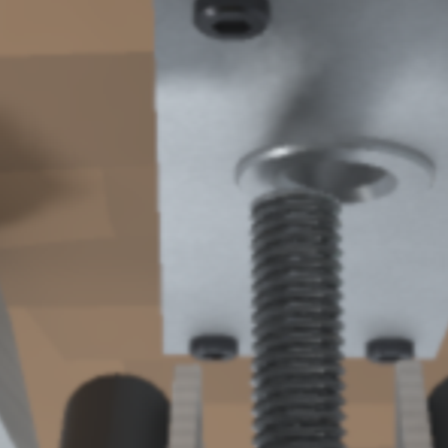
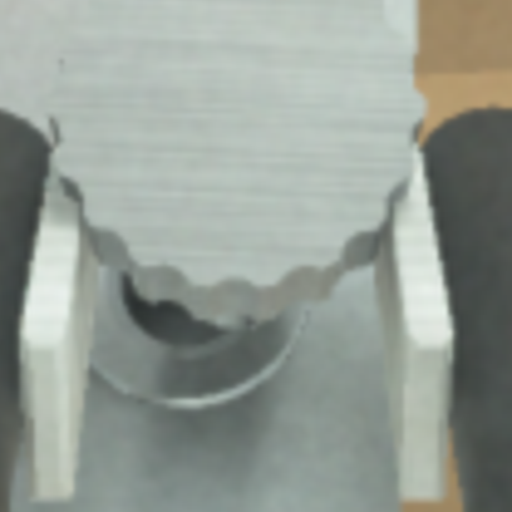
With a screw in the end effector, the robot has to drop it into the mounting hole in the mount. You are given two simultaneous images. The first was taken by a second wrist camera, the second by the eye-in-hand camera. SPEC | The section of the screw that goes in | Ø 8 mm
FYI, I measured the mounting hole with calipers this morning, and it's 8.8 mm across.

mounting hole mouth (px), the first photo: x=334, y=183
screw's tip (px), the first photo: x=295, y=203
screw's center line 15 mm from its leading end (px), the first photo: x=298, y=375
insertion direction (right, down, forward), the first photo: [0.01, -0.94, 0.34]
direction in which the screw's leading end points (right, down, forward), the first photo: [-0.01, -0.94, 0.35]
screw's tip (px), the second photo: x=236, y=273
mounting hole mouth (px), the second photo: x=185, y=279
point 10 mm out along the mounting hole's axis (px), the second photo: x=184, y=239
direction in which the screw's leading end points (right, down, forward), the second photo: [0.00, 0.26, 0.96]
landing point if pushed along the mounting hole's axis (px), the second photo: x=235, y=280
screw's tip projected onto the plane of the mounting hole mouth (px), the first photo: x=295, y=183
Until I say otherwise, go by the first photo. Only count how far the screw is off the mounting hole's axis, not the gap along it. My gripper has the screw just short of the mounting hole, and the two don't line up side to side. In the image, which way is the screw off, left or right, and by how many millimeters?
Left, 3.4 mm
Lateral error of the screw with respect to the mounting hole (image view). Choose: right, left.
Left
